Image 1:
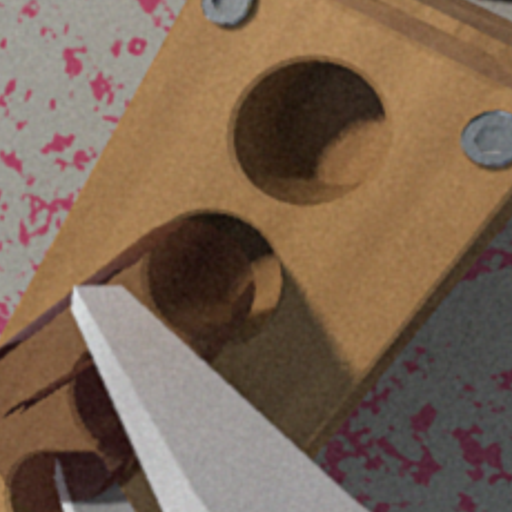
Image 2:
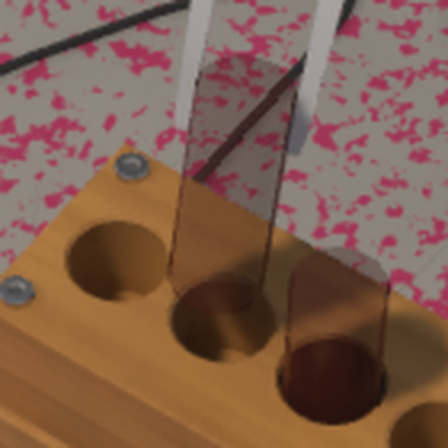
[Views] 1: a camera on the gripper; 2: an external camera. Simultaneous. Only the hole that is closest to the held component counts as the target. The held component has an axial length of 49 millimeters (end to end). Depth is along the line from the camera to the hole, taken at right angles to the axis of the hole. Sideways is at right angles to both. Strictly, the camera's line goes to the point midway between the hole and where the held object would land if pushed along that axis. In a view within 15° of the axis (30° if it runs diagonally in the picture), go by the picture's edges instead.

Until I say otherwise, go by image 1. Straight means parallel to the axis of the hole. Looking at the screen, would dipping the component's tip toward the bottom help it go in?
Yes
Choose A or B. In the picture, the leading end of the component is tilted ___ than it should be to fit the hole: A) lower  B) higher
B
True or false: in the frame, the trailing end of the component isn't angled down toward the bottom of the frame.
False
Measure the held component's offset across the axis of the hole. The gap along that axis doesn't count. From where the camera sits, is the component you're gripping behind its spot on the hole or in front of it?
In front
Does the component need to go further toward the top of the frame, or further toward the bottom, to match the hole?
Further toward the bottom
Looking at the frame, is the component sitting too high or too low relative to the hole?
Too high
